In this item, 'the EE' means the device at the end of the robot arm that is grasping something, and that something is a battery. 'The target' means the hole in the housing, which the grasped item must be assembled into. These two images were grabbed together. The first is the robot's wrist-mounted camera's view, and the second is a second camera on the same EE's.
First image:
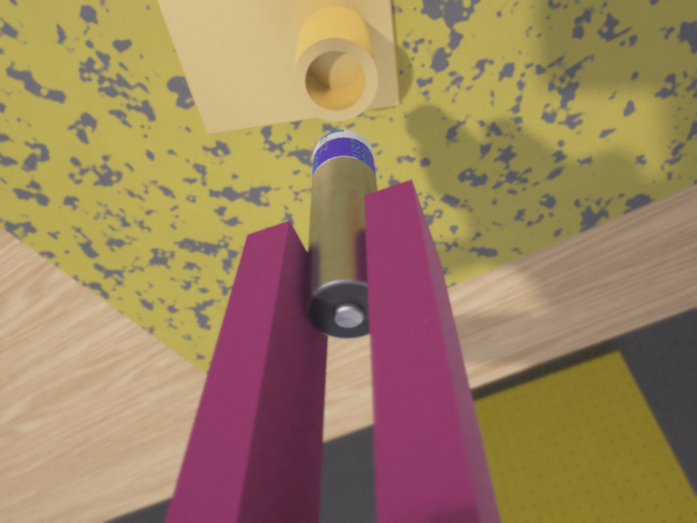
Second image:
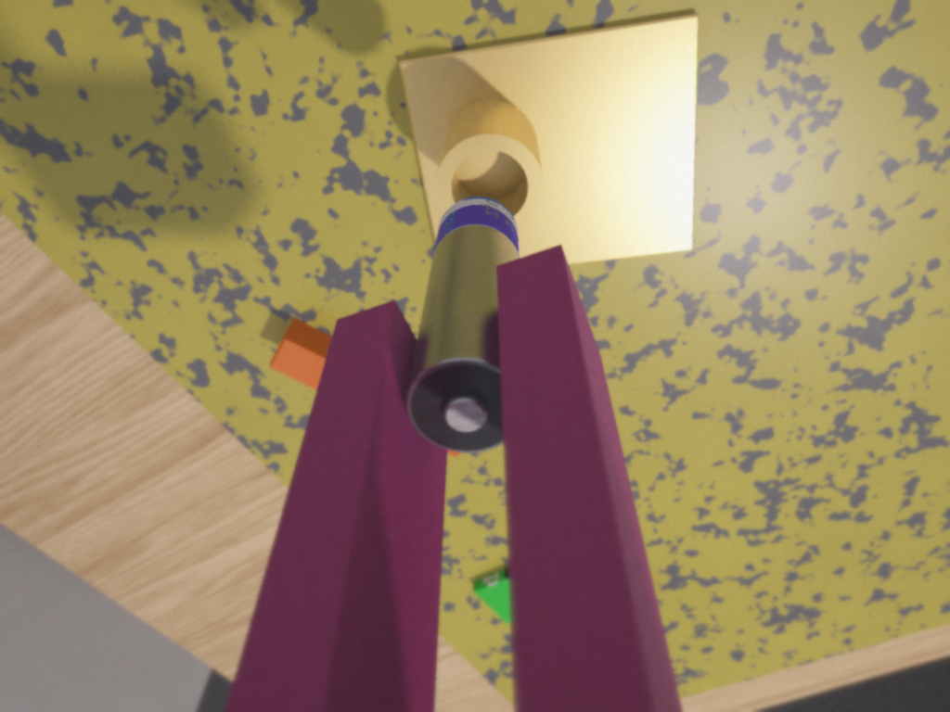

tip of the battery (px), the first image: [343, 156]
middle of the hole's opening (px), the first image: [335, 82]
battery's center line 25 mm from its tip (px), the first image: [345, 220]
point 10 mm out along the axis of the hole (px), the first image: [335, 97]
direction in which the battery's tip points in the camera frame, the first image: [-0.02, -0.67, 0.75]
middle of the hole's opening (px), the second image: [489, 188]
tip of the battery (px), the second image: [478, 234]
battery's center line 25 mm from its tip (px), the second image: [473, 304]
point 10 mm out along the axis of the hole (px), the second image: [489, 205]
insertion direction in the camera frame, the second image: [0.03, -0.56, 0.83]
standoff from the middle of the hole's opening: 34 mm
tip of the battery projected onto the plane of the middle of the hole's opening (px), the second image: [482, 170]
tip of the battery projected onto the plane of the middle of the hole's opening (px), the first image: [341, 95]
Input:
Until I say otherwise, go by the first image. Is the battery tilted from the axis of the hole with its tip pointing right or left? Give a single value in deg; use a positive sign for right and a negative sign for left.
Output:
0
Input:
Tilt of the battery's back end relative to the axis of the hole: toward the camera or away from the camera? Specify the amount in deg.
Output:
0 deg
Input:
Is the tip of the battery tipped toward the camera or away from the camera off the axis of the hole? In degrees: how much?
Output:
0 deg
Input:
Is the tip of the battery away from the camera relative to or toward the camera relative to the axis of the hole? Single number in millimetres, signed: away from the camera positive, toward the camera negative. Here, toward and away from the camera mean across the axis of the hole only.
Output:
+4
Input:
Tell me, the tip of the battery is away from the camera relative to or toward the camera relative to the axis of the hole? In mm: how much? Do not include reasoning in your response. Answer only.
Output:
4 mm away
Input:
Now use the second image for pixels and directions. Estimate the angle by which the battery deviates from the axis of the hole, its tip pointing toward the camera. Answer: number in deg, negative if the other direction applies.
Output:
0
